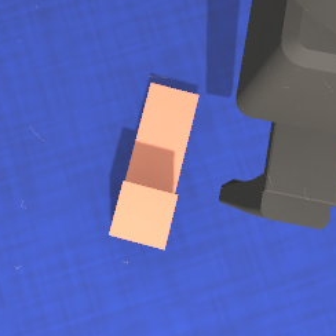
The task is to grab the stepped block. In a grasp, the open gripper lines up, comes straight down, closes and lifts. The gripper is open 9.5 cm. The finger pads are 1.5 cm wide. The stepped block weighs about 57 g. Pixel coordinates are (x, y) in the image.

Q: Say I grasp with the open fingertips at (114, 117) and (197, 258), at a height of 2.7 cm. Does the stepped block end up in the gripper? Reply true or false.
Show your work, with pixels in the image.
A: Way in: clear.
The fingers overlap it by 1.7 cm from their tips.
They meet a corner or a slope.
That's too steep for friction to hold.
Answer: false
